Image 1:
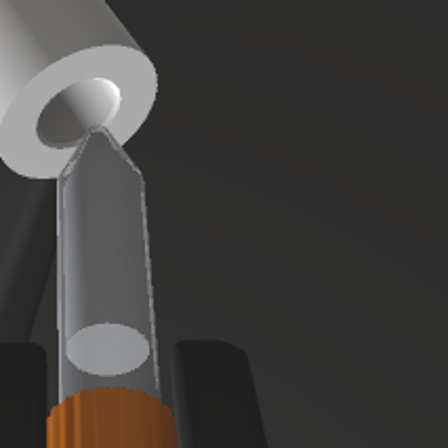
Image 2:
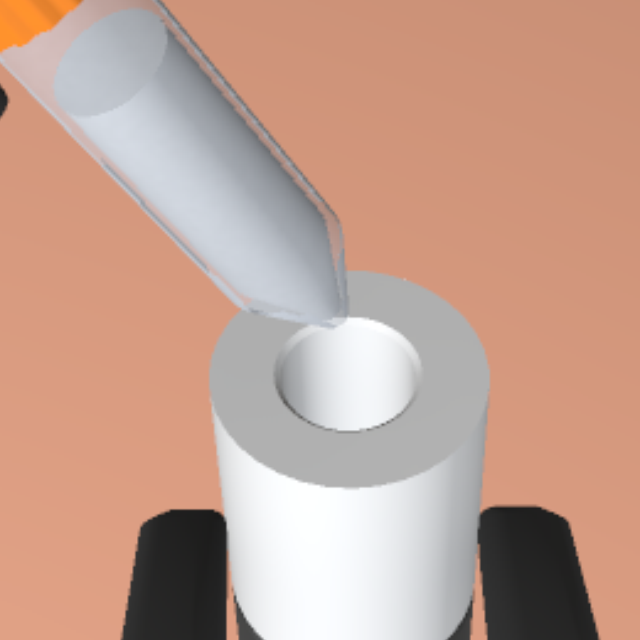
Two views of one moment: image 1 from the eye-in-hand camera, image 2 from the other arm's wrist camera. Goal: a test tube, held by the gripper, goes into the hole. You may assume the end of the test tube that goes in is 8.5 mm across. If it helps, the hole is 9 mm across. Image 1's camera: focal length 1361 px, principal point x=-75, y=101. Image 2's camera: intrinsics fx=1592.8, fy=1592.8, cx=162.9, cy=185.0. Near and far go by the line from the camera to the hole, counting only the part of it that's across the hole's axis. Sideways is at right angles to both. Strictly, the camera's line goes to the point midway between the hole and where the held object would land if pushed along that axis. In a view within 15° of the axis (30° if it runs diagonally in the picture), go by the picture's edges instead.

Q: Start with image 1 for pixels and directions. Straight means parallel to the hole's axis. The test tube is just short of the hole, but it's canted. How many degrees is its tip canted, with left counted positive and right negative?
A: -21°

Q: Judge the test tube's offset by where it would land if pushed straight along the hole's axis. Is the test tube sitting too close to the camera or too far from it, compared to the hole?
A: Too close

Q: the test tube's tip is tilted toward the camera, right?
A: no

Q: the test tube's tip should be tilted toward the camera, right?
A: yes
